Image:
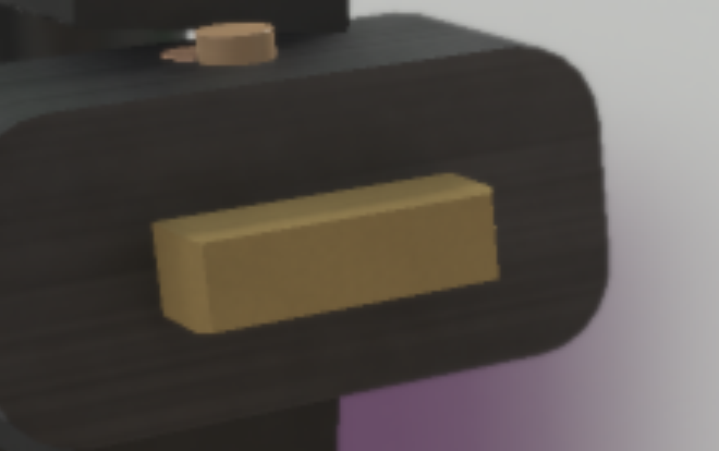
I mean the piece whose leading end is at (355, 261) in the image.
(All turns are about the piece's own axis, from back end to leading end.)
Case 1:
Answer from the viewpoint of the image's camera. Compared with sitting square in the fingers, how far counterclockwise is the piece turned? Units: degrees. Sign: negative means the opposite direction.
8
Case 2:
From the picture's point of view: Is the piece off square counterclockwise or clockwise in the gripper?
Counterclockwise
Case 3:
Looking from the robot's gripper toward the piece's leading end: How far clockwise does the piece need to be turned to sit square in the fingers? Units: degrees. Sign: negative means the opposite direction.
-8
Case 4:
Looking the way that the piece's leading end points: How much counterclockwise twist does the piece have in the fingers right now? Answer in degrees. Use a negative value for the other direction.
-8
